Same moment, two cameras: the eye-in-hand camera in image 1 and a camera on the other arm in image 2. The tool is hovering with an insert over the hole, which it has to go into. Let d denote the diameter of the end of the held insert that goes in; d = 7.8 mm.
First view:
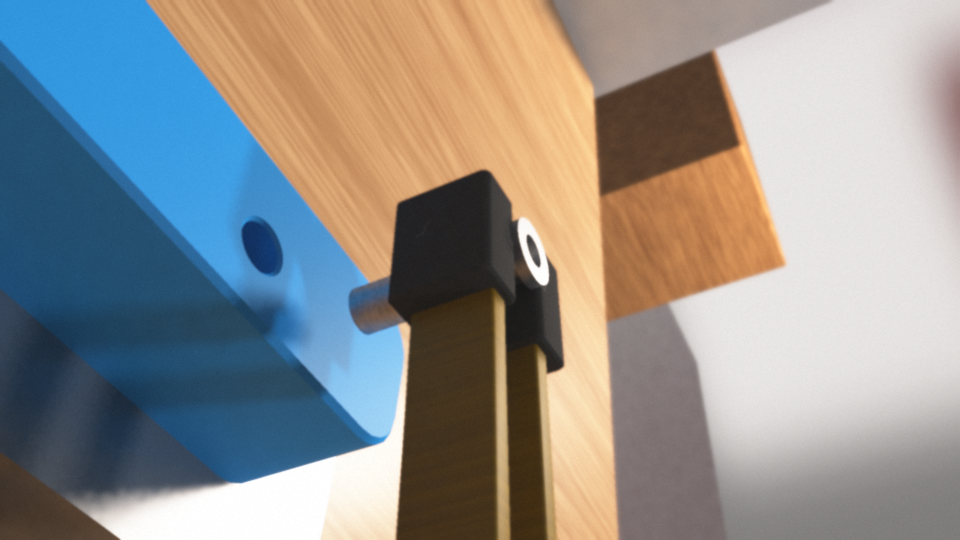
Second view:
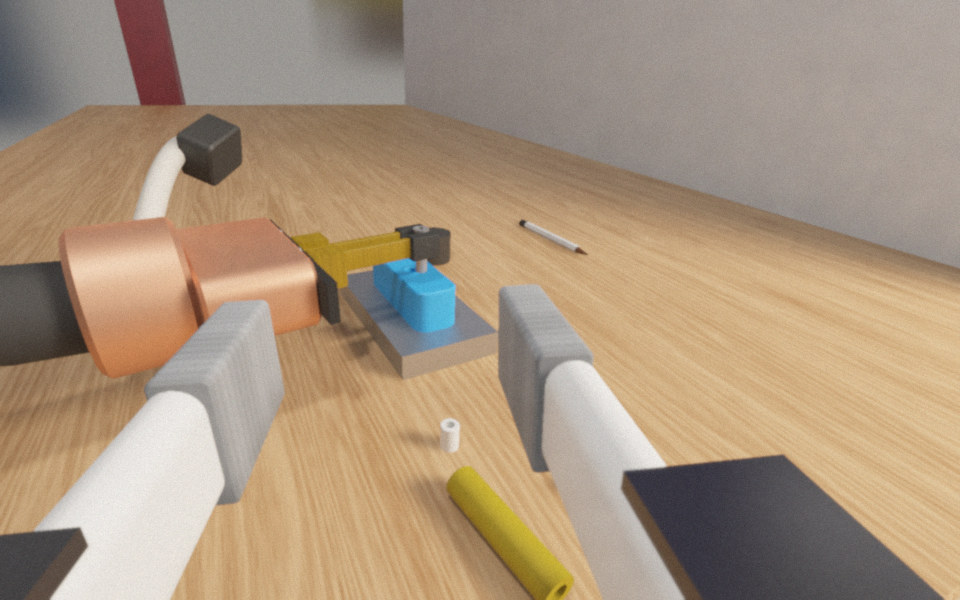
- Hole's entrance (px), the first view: [262, 245]
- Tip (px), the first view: [362, 311]
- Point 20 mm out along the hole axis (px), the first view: [374, 201]
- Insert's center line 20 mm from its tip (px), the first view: [472, 272]
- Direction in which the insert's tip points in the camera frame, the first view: [-0.89, 0.31, 0.34]
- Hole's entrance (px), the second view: [411, 269]
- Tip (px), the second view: [421, 270]
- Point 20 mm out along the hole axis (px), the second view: [410, 243]
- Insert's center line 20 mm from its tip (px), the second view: [421, 243]
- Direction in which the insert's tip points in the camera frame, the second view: [-0.04, 0.89, 0.46]
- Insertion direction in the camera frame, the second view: [-0.04, 0.89, 0.46]
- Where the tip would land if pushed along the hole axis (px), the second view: [421, 279]
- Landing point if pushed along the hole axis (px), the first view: [329, 323]
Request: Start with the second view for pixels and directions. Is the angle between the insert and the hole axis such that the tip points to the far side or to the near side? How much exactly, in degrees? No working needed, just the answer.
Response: 0°
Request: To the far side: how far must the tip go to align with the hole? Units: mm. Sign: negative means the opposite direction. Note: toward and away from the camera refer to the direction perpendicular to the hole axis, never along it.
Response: 17
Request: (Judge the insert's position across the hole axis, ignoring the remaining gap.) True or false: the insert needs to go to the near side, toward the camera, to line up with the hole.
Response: False
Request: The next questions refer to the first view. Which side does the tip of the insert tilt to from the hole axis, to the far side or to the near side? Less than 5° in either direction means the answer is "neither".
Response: neither
